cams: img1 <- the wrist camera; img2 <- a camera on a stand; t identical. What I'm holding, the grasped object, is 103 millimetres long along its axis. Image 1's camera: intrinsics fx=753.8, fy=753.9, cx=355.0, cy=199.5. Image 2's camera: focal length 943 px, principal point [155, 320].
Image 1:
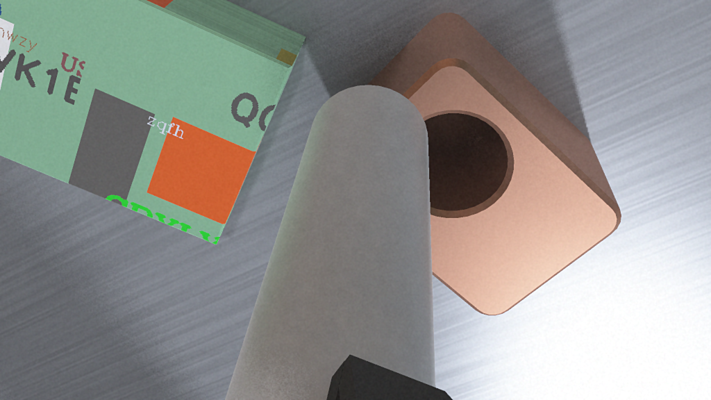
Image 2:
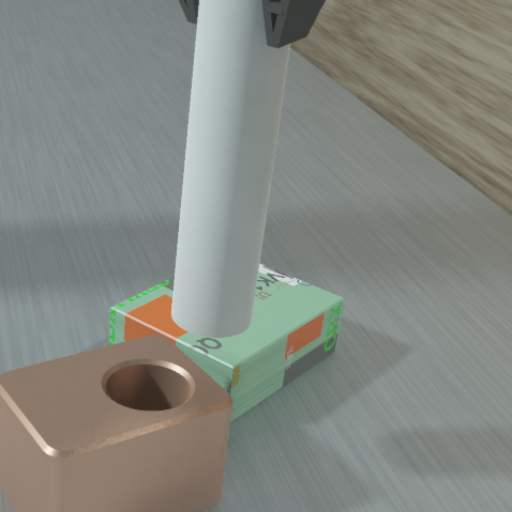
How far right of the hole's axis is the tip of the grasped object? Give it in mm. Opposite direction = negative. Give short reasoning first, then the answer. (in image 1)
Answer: Tip at [368, 141], hole at [452, 166]
Gap along the axis ≈ 16.0 mm
Pushed straight in, it lands at [374, 110]
Its miss has a component of 80.9 px left
Scale that way ≈ 4.49 px/mm
Offset = 80.9 / 4.49 = 18.0 mm
=> -18.0
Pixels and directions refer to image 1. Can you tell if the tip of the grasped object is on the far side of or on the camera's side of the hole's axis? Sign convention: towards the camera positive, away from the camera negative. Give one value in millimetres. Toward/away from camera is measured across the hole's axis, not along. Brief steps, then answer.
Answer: Image 1: tip at [368, 141], hole at [452, 166]
Image 2: tip at [211, 316], hole at [148, 383]
Let g be the gap along the axis, d the offset away from image 1's camera, and s the offset to the right in image 1
s ≈ -18.0 mm
In image 1 it looks -6.1 mm out along the axis: 0.45 g + 0.89 d + 0.1 s = -6.1
In image 2 it looks 21.0 mm out along the axis: 0.83 g + 0.15 d - 0.53 s = 21.0
Solving: g = 16.2 mm, d = -13.0 mm
=> 13.0
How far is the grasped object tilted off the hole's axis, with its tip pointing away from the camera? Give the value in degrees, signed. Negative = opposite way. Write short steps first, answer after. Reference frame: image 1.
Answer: Tip at [368, 141]
50 mm back along its center line: [349, 282]
If it were straight, that would be at [344, 287]
The difference has a component of 4.8 px towards the camera
At about 5.69 px/mm, that's 4.8 / 5.69 = 0.8 mm
Its rear end leans asin(0.8 / 50) = 1° that way, so its tip points away from the camera
=> 1
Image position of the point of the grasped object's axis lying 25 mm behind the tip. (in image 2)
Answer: [220, 240]
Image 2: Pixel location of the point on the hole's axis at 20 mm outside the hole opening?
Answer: [152, 324]
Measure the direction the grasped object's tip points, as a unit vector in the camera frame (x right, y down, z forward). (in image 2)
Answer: [-0.07, 0.86, 0.51]
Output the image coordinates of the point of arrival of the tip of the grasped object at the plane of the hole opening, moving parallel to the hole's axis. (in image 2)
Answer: [206, 362]
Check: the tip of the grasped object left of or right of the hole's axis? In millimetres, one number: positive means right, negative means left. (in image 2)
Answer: 16.8
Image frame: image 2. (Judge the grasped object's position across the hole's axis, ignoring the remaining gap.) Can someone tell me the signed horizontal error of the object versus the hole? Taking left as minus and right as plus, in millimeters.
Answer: +16.8 mm
